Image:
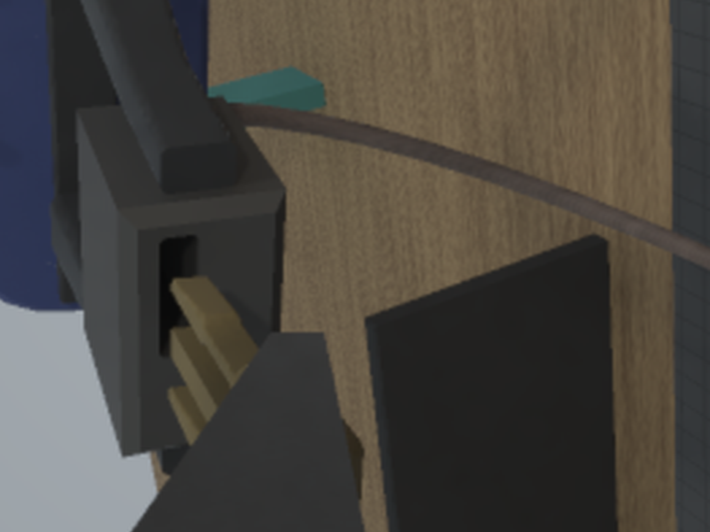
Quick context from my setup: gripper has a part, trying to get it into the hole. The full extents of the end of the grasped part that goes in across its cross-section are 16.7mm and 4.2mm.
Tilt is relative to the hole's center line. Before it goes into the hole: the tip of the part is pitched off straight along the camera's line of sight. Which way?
Away from the lens
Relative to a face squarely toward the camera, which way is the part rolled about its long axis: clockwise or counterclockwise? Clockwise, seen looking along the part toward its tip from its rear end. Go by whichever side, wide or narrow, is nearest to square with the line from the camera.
Clockwise
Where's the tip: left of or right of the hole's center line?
Left
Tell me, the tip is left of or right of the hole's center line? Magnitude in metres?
Left, 0.0009 m
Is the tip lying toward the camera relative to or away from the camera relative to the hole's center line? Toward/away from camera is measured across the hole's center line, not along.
Toward
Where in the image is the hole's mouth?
[178, 297]
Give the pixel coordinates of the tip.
[188, 339]
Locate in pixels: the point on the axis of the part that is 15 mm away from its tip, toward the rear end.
[222, 395]
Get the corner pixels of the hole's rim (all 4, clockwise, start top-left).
[158, 239], [199, 233], [197, 352], [159, 359]
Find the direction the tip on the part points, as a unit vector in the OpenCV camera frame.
[-0.38, -0.21, 0.90]
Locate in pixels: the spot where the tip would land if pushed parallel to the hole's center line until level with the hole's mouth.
[168, 291]
